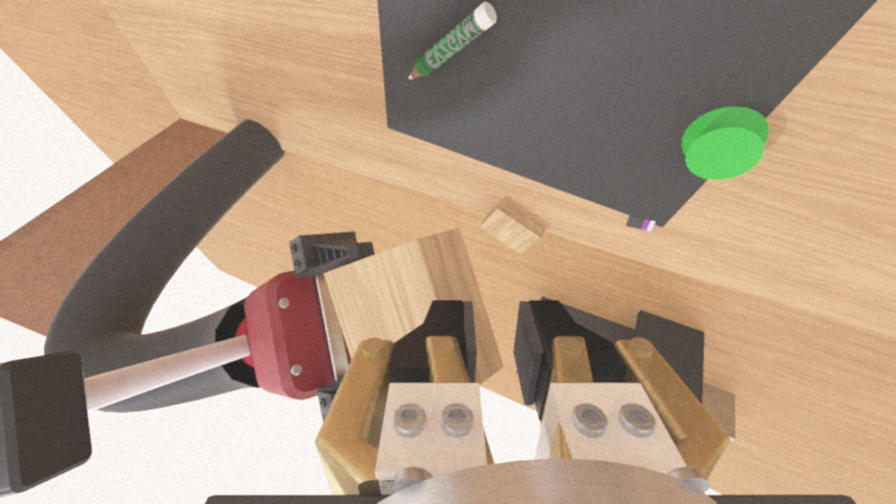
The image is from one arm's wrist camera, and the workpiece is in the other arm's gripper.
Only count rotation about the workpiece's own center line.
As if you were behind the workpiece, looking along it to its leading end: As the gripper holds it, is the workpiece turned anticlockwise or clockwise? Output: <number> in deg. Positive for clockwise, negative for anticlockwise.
8

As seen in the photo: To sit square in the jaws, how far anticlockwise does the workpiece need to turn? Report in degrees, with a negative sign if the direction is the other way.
-8

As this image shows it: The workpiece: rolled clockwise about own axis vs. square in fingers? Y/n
no
